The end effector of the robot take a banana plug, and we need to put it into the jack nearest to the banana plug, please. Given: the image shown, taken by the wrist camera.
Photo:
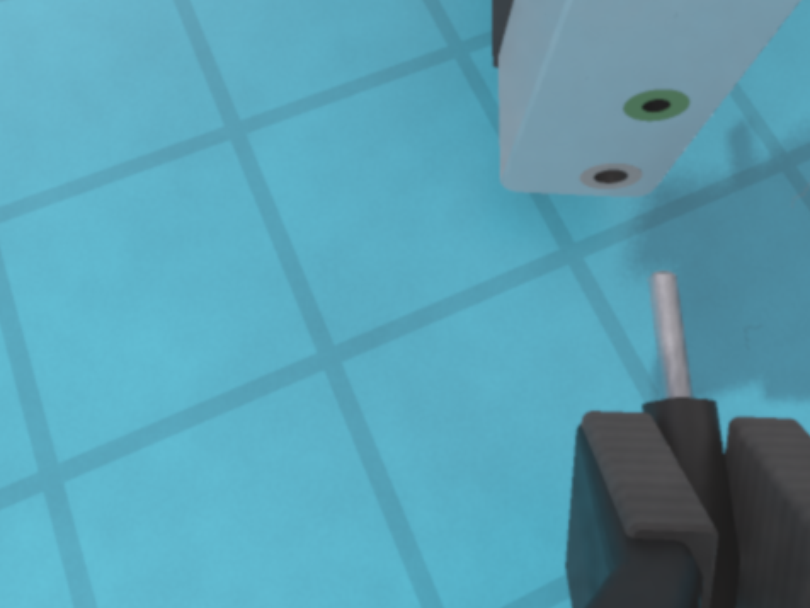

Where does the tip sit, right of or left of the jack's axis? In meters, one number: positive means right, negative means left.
-0.0017
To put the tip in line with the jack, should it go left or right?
right
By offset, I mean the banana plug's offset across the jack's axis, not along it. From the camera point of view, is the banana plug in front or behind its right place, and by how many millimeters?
Behind, 1.4 mm
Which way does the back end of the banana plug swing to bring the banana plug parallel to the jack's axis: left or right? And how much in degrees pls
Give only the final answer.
2° left
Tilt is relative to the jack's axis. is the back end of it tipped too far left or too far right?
right
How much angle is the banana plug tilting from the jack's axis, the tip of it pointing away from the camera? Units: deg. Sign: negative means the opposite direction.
-2
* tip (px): (661, 273)
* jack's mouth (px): (656, 105)
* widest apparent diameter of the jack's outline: 30 px
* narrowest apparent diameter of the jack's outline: 14 px
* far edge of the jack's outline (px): (656, 112)
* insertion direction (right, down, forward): [0.03, -0.91, 0.42]
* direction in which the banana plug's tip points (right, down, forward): [0.00, -0.91, 0.41]
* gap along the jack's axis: 0.0264 m
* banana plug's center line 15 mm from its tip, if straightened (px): (672, 380)
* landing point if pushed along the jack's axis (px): (645, 111)
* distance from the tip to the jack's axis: 0.0022 m
